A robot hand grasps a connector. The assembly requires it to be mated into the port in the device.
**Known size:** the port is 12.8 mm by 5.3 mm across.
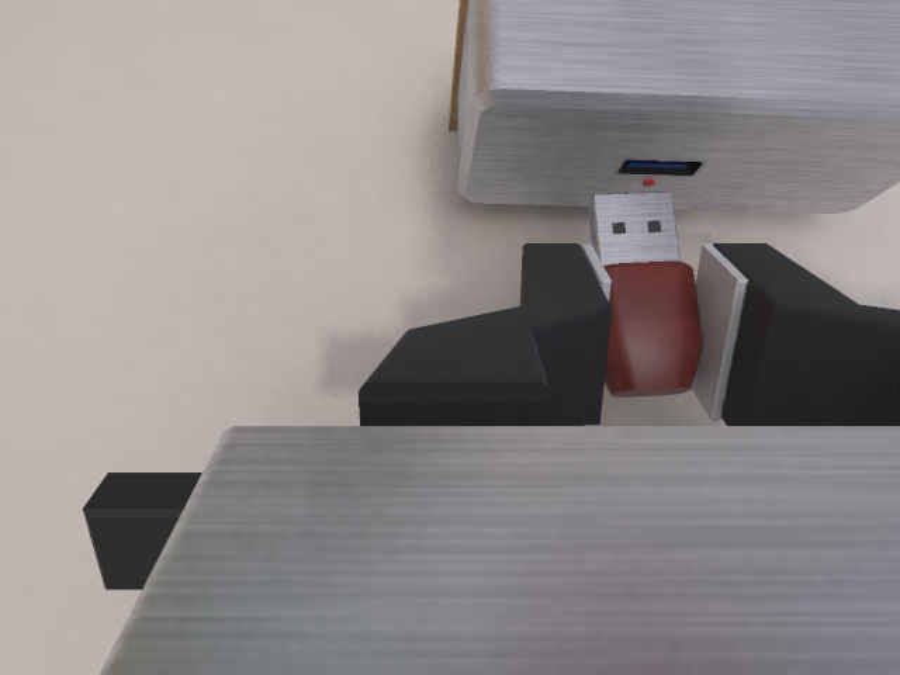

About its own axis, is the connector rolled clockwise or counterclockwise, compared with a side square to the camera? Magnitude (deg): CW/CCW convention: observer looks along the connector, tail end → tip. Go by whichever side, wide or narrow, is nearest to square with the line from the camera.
16.1° clockwise

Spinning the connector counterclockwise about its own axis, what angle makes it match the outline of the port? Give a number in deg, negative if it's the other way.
-2.8

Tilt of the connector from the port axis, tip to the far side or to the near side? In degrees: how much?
0.6° to the far side

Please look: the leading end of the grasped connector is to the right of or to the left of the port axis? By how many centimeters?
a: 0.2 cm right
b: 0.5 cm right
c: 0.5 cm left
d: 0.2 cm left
c

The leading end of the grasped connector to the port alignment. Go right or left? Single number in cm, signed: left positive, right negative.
-0.5

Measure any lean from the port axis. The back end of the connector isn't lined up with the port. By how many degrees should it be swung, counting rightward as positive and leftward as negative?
-3.5°

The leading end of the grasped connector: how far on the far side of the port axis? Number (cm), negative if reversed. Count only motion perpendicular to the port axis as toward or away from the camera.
-0.7

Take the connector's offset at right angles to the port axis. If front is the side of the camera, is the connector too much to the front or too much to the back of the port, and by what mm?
Too much to the front, 7 mm.

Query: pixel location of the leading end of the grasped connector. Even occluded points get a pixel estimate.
[629, 198]

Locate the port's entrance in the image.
[659, 167]

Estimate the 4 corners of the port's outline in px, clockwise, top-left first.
[625, 159], [704, 161], [691, 175], [616, 173]

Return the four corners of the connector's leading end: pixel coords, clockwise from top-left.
[592, 193], [672, 190], [663, 202], [587, 205]

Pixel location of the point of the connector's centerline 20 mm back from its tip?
[643, 324]

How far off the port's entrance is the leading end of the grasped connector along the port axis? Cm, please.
0.8 cm

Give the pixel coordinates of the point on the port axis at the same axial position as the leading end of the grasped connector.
[661, 211]

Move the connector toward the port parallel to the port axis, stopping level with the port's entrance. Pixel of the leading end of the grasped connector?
[627, 152]

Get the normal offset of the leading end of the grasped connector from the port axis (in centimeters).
0.8
